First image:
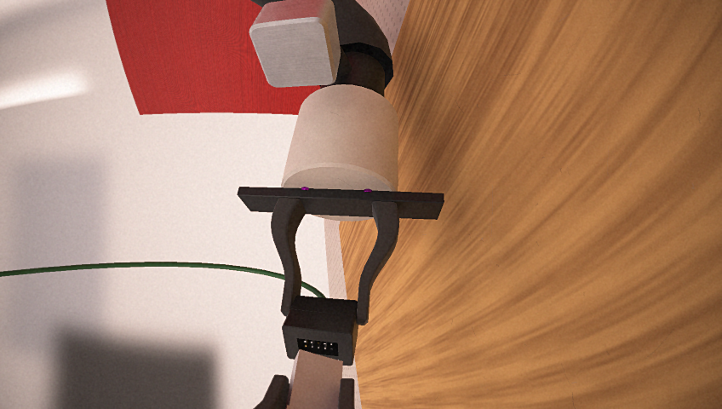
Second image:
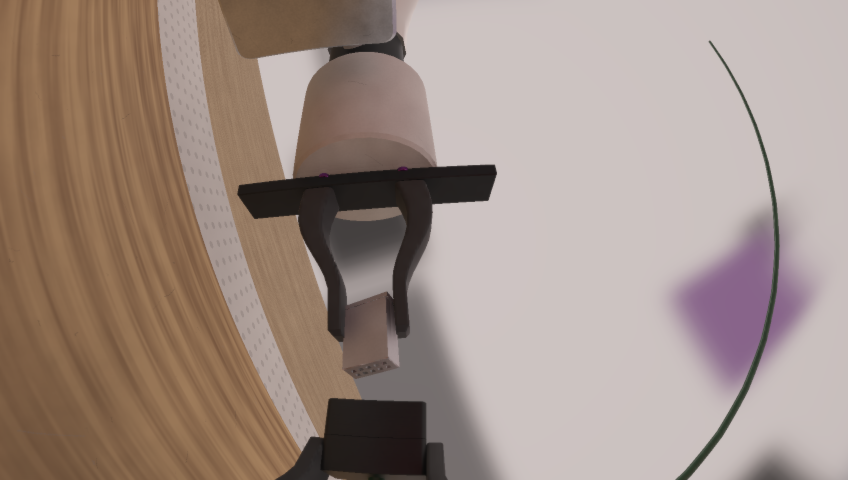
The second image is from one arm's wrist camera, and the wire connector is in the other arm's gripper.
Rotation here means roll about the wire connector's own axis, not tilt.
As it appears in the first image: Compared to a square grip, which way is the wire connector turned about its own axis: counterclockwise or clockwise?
Clockwise
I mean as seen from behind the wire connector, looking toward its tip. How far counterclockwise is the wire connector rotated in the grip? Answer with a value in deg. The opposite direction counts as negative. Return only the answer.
-22
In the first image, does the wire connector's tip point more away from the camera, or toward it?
Away
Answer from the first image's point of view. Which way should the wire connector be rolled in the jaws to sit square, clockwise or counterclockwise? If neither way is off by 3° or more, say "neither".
Counterclockwise
